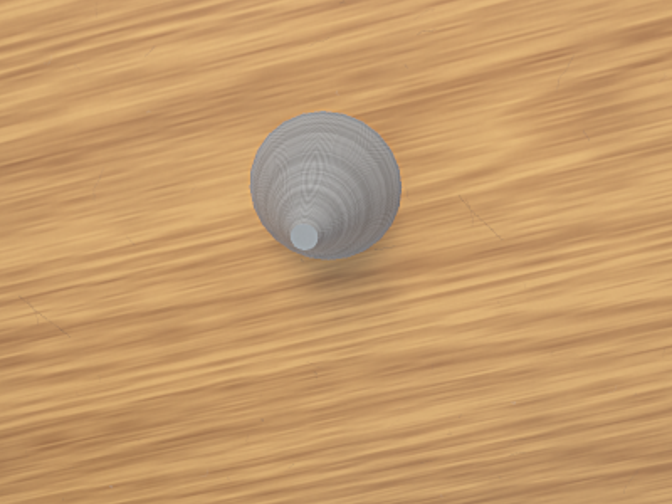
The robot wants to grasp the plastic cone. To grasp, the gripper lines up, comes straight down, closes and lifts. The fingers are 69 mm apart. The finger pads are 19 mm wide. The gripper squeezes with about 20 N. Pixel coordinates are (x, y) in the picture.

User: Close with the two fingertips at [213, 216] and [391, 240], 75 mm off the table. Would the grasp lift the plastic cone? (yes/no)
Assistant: yes
